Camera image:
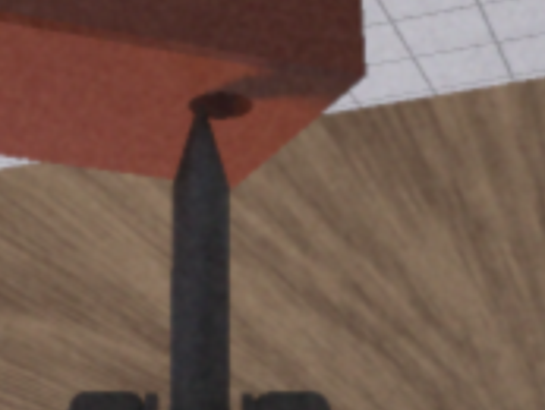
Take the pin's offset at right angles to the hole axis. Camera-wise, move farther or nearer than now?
Farther
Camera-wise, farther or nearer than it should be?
Nearer
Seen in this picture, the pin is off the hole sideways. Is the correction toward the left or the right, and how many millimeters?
Toward the right, 2 mm
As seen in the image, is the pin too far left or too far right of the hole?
Too far left
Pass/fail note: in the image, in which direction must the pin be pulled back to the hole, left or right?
Right
